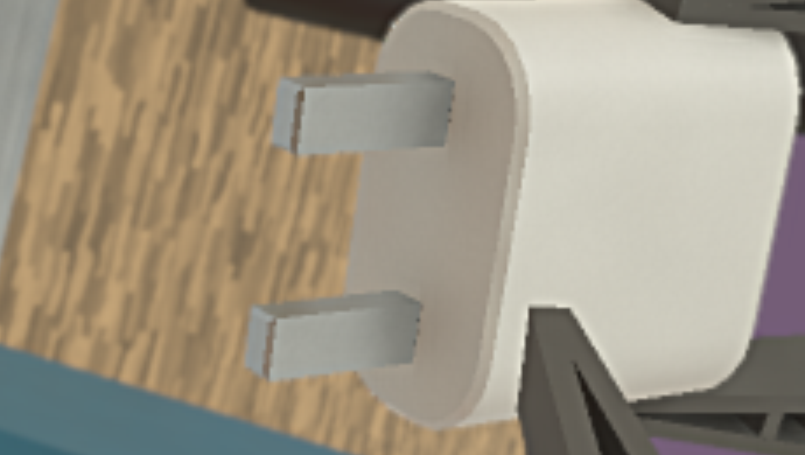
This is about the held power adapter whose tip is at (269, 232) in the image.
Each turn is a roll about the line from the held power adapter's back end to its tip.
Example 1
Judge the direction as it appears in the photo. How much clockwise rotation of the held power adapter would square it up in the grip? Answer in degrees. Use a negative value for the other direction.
9
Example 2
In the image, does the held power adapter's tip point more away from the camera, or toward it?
toward
